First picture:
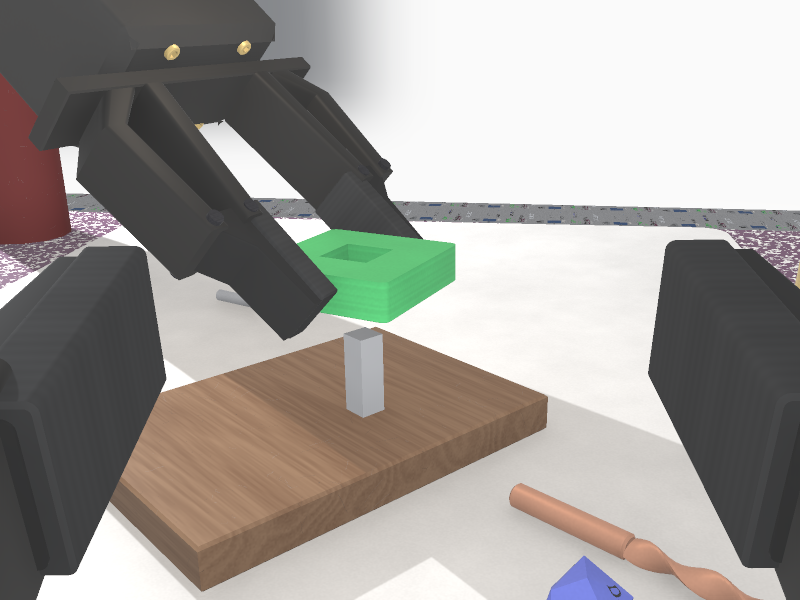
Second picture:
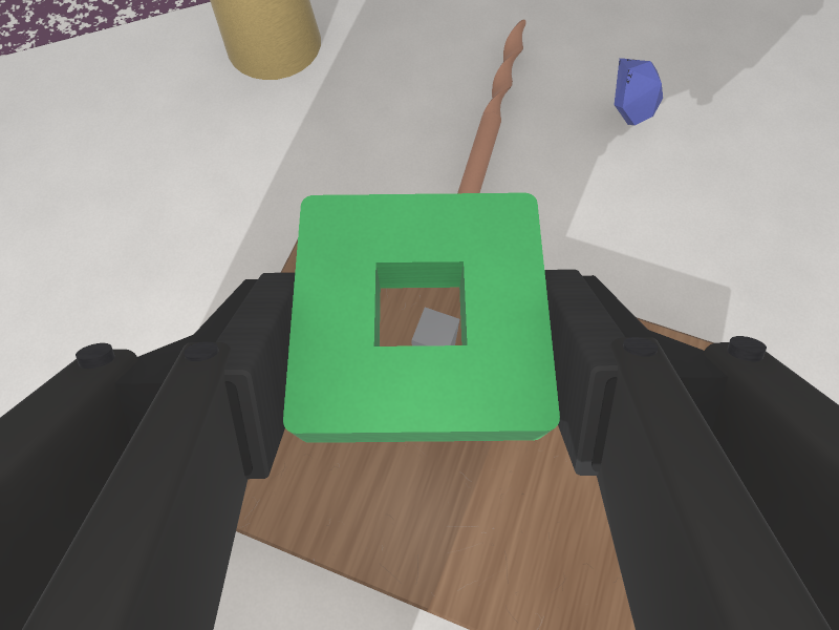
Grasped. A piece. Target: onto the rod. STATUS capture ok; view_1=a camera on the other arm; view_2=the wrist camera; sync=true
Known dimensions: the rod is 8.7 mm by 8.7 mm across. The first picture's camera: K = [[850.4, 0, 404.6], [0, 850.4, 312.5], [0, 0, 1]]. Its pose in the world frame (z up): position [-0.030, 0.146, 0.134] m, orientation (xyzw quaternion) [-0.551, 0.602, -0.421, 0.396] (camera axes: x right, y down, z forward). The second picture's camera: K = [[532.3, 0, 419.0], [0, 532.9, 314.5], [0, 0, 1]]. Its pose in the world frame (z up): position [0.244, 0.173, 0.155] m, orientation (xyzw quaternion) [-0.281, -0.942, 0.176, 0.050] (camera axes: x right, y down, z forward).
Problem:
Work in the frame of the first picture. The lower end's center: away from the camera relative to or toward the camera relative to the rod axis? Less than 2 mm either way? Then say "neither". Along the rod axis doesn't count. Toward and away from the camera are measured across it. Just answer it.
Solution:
Away
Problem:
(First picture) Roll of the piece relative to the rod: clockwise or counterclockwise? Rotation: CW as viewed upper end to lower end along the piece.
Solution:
Counterclockwise
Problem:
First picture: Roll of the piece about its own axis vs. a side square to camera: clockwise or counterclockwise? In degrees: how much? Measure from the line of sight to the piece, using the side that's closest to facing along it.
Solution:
32 degrees clockwise
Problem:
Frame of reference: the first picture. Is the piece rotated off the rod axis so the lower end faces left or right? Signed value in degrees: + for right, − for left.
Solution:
0
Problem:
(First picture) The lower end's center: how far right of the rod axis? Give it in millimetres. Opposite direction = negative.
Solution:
-1.1
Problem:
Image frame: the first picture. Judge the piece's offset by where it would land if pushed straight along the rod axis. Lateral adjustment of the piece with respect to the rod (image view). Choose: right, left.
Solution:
Right
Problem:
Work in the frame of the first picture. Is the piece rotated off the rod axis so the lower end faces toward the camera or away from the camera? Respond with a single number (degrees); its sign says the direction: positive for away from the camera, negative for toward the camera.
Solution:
0
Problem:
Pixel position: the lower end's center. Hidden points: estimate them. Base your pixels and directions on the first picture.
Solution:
[357, 289]
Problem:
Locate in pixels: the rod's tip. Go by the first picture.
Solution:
[362, 333]
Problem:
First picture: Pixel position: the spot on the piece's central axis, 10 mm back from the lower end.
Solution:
[356, 259]
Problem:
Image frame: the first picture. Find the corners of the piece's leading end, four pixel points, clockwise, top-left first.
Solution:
[251, 301], [334, 262], [457, 279], [386, 324]
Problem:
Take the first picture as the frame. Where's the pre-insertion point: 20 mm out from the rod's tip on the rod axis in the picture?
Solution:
[361, 272]
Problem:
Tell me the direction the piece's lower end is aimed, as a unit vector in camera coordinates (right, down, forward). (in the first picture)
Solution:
[0.01, 0.94, 0.33]
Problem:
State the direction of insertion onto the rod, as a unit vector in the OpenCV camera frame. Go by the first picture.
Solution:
[0.01, 0.94, 0.33]
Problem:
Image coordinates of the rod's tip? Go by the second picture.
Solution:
[435, 329]
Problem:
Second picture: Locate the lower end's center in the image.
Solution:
[420, 324]
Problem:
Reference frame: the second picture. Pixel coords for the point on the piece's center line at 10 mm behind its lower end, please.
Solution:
[420, 306]
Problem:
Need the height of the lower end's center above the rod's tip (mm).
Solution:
12.9
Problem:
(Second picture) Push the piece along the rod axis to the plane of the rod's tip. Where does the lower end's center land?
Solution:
[420, 344]
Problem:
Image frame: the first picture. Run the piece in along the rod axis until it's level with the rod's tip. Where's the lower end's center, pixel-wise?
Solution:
[359, 328]
